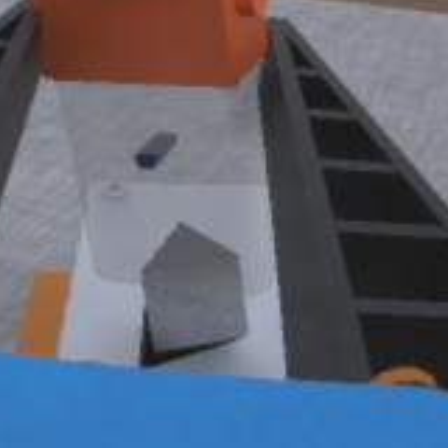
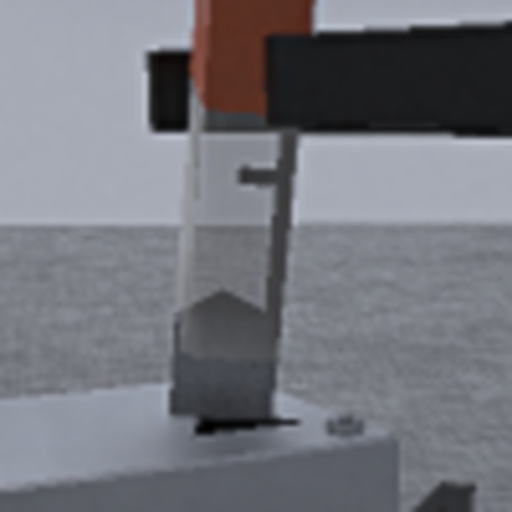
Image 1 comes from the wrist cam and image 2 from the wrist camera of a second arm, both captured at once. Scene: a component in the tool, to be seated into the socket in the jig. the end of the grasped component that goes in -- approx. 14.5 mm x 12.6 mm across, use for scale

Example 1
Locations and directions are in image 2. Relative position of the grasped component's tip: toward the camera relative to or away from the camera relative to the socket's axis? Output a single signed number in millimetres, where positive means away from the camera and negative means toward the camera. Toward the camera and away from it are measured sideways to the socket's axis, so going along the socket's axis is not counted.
+3.0

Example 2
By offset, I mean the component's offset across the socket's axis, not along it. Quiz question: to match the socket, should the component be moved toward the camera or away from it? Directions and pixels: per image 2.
Toward it

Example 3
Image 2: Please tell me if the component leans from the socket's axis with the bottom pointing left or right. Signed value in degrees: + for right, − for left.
-4

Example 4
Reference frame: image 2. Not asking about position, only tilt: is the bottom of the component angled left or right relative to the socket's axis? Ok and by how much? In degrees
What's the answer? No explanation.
4° left

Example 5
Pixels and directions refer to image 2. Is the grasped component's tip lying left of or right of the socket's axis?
left

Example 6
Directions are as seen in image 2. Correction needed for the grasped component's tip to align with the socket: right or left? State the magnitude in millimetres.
2.2 mm right

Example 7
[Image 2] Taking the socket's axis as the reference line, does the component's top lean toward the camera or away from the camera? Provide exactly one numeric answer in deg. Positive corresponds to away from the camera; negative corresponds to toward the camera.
-8

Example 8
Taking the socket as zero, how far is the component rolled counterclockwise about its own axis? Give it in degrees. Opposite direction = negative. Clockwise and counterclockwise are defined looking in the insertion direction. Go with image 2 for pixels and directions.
-23

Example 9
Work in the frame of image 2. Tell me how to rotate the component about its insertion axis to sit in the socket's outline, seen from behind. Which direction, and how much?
Counterclockwise, 23 degrees
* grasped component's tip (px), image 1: [199, 329]
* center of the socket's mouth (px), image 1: [175, 337]
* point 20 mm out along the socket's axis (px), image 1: [177, 228]
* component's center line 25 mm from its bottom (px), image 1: [177, 192]
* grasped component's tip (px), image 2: [218, 408]
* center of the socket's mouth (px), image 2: [234, 421]
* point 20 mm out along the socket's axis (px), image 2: [234, 280]
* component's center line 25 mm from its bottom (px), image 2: [232, 238]
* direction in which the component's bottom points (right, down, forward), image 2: [-0.10, 0.94, 0.31]
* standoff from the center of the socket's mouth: 1.2 mm
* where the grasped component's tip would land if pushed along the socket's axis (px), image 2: [218, 417]
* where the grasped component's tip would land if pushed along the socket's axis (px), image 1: [199, 335]

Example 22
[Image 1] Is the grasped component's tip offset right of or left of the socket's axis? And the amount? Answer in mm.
3.7 mm right

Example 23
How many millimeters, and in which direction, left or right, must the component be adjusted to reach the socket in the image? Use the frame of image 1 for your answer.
3.7 mm, left
